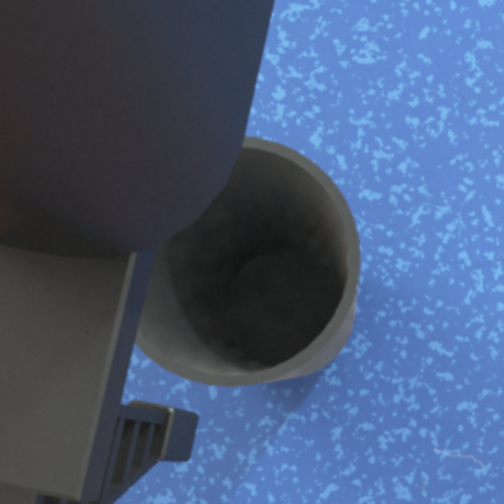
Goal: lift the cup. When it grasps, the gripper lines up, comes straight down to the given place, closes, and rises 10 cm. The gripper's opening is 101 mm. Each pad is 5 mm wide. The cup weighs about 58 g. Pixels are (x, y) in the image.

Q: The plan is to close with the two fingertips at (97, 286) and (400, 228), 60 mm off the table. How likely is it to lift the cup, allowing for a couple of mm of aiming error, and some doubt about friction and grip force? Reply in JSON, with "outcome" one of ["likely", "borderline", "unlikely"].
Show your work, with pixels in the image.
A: Way in: clear.
The fingers overlap it by 19 mm from their tips.
Width at the pads: 74 mm
Once gripped, the pads press on it about 15° from head-on.
Weight: about 58 g
Center of mass: (265, 290), 6 mm horizontally from the middle of where it's gripped
The pads can hold that.
Answer: {"outcome": "likely"}
